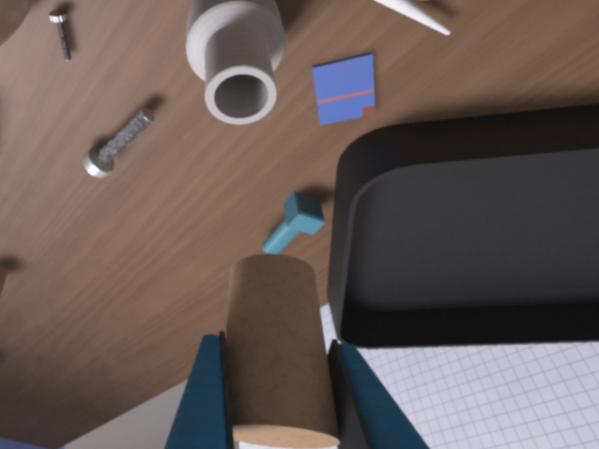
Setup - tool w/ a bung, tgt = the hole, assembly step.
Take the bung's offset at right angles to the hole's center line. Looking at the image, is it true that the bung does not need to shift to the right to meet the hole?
Yes
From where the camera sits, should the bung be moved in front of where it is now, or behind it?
behind
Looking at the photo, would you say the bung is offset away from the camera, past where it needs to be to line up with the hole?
No
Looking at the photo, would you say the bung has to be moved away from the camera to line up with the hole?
Yes
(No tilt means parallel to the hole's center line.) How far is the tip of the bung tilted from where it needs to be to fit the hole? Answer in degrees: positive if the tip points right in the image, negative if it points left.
+5°
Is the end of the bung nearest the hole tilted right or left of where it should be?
right
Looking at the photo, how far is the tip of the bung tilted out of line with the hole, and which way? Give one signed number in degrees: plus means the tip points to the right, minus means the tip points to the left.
5°
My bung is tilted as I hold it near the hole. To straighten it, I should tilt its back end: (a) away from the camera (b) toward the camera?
b
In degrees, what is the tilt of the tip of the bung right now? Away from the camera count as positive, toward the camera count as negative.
-7°
